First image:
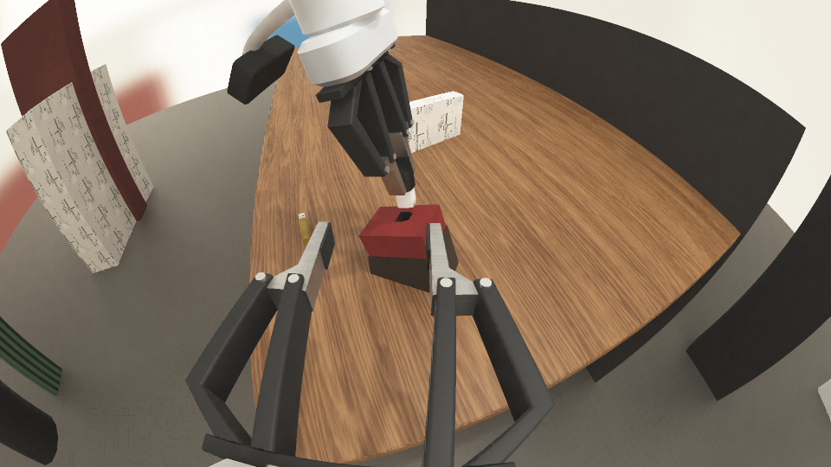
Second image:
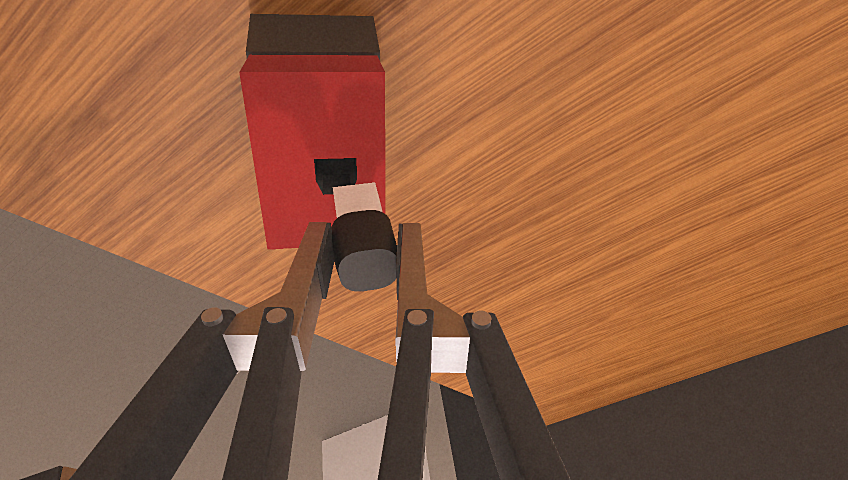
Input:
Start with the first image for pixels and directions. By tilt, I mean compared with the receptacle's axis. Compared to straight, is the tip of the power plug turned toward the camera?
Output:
No
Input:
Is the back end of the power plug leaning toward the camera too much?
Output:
Yes
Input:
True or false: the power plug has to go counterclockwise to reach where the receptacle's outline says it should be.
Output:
False.
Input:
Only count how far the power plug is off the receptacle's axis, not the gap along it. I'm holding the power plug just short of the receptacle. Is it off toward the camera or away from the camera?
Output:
It's off away from the camera.
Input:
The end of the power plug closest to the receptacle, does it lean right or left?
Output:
It leans left.
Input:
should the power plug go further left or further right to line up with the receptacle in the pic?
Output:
further left
